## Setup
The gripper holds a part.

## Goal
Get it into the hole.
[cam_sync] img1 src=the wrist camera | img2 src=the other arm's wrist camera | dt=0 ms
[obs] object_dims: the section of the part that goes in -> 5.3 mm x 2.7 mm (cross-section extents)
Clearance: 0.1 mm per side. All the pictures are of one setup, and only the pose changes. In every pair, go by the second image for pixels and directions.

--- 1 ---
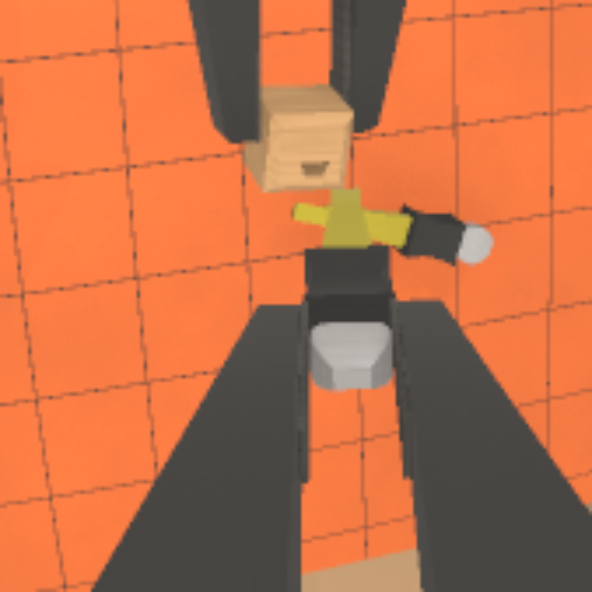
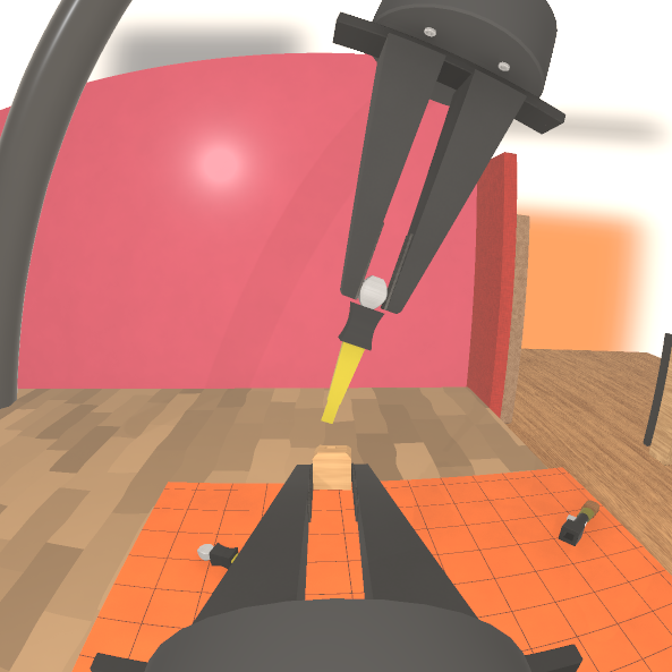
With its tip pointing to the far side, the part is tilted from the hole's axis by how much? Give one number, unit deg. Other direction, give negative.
4.2
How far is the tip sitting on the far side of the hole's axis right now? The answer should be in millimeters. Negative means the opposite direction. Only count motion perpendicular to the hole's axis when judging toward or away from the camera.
-0.2
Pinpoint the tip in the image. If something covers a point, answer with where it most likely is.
[326, 421]

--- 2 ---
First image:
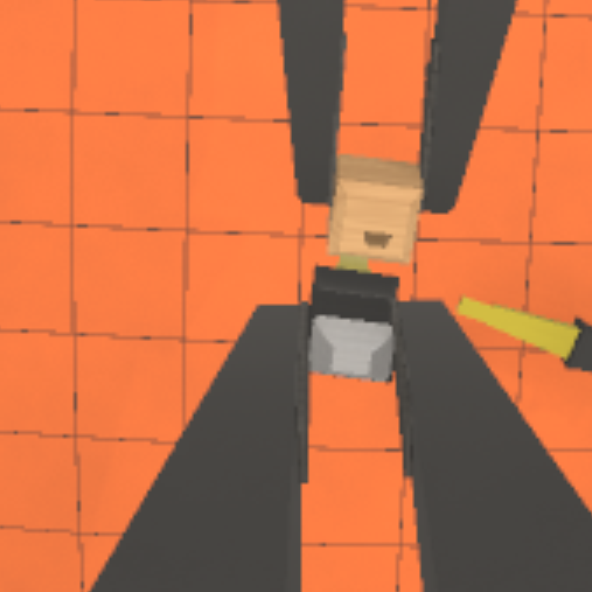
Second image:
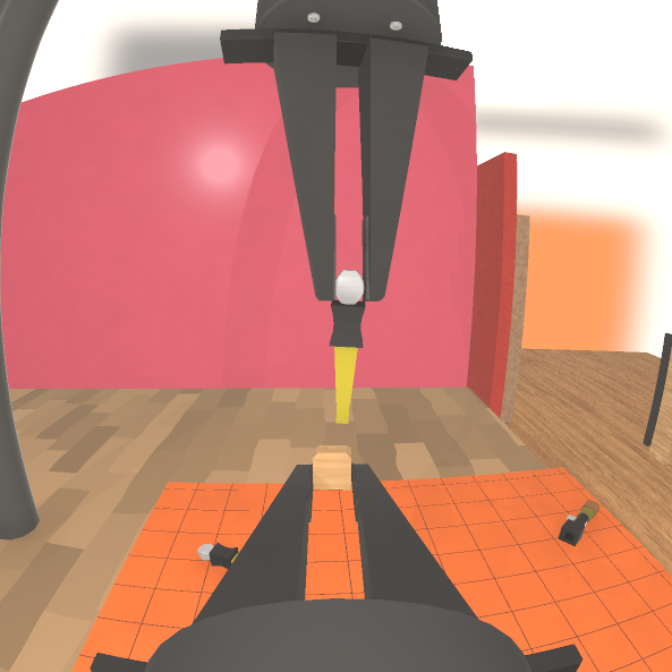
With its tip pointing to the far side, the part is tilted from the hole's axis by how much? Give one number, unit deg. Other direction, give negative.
13.4
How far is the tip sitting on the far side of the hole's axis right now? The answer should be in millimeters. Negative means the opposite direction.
-0.2
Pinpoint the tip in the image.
[342, 422]

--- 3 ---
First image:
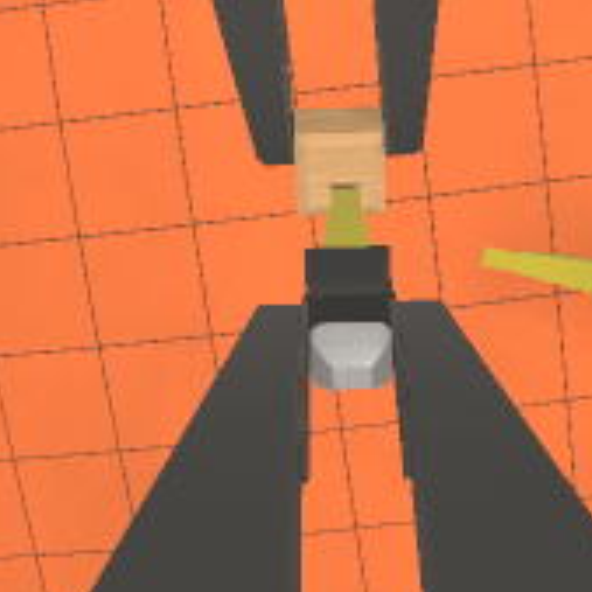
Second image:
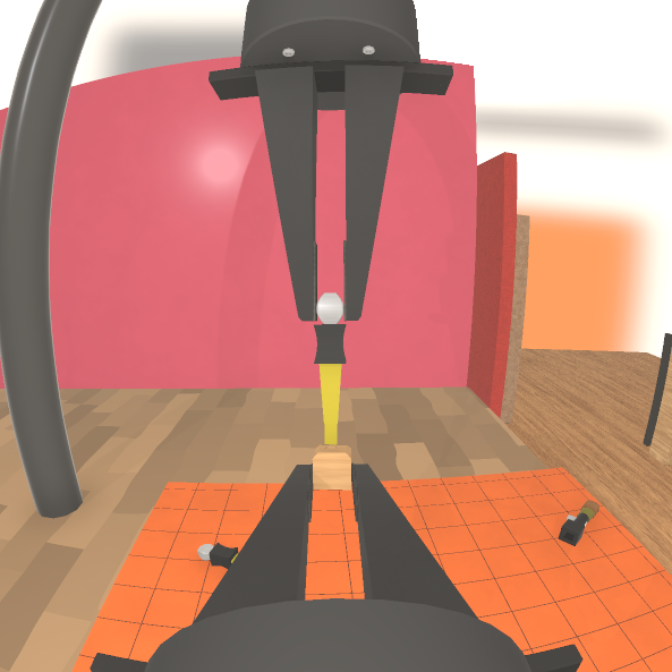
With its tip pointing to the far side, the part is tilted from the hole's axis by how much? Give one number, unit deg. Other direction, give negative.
0.0
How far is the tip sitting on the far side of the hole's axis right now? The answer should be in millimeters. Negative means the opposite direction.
0.0
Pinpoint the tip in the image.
[331, 443]

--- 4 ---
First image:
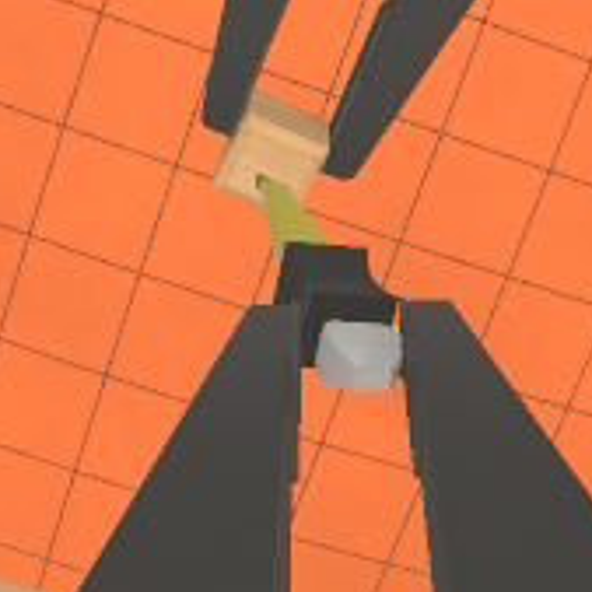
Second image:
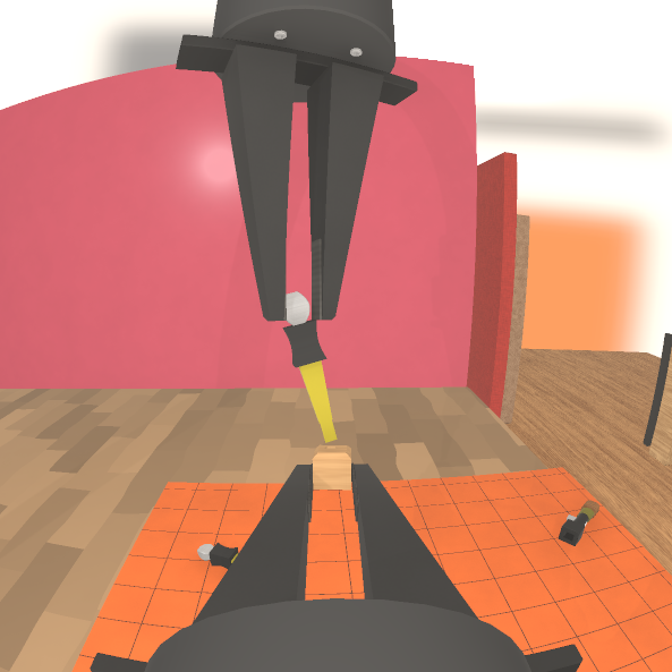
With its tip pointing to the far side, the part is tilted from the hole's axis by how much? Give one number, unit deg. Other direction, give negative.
4.5
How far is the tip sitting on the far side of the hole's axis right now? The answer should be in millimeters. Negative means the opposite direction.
-1.5
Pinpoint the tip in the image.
[330, 440]
